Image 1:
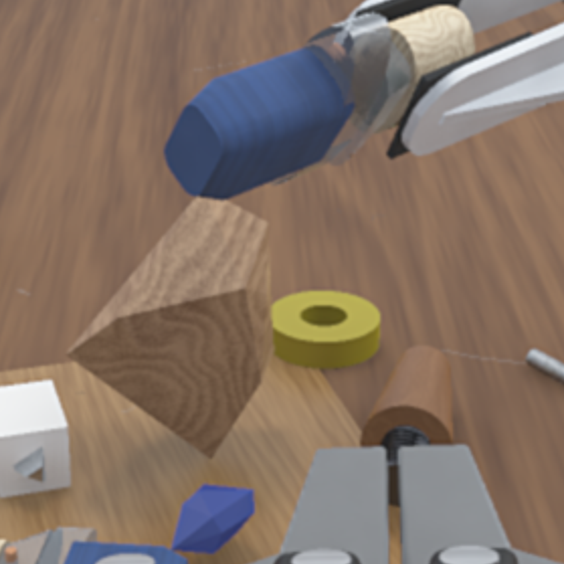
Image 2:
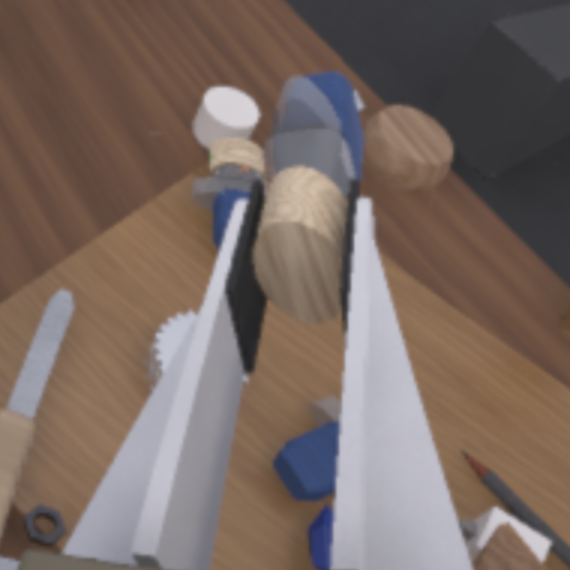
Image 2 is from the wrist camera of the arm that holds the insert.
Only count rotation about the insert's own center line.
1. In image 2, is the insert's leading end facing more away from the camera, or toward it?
Away
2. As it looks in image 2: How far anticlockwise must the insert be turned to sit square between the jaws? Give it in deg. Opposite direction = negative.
-8
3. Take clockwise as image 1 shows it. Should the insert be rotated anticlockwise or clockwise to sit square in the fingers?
Anticlockwise
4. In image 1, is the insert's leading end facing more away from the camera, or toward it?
Toward
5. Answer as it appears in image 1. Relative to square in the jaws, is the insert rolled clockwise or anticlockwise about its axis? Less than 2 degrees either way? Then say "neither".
Clockwise
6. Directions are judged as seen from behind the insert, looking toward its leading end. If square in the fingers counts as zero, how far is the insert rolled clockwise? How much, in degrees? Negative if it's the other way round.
-8
